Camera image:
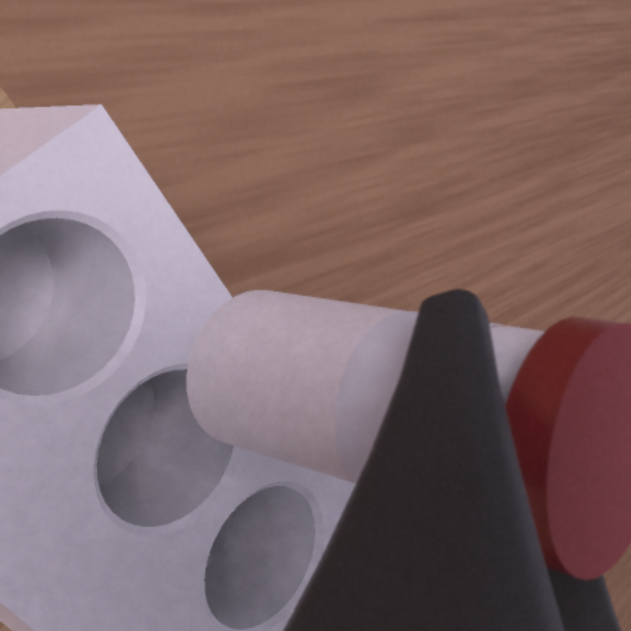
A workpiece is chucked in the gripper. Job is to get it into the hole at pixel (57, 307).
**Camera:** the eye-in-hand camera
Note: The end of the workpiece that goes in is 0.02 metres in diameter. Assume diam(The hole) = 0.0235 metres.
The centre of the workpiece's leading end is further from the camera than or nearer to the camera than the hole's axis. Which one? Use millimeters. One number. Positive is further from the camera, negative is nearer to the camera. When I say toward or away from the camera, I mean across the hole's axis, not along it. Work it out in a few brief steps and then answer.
Tip at [248, 365], hole at [57, 307]
Gap along the axis ≈ 21.8 mm
Pushed straight in, it lands at [150, 343]
Its miss has a component of 99.7 px further from the camera
Scale that way ≈ 6.69 px/mm
Offset = 99.7 / 6.69 = 14.9 mm
=> 14.9
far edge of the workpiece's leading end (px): [298, 375]
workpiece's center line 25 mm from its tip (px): [392, 398]
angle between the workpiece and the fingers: 61 degrees
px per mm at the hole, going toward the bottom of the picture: 7.8
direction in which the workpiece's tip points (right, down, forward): [-0.83, -0.06, 0.56]
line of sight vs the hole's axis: 29 degrees
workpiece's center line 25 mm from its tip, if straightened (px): [392, 398]
